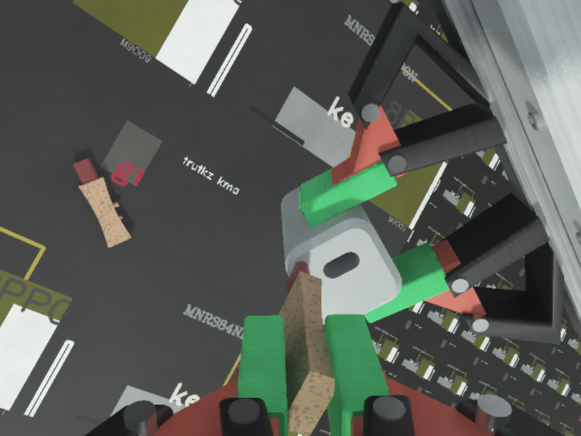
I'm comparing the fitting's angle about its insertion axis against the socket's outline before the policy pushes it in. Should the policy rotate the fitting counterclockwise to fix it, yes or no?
No.
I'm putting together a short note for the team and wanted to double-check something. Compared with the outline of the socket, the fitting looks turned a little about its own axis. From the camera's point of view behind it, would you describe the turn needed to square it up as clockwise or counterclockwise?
Clockwise
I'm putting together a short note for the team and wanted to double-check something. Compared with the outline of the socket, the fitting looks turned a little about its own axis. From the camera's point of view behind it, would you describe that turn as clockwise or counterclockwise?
Counterclockwise
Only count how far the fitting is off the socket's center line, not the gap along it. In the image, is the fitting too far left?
Yes
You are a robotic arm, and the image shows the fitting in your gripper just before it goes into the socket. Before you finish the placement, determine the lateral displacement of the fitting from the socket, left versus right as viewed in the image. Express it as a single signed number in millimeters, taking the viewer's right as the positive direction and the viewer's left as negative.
-12.0 mm
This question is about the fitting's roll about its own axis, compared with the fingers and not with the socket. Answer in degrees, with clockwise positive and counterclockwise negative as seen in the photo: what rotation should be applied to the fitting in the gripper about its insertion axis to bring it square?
-24°
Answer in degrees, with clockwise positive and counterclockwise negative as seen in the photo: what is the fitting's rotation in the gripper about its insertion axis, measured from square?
+24°
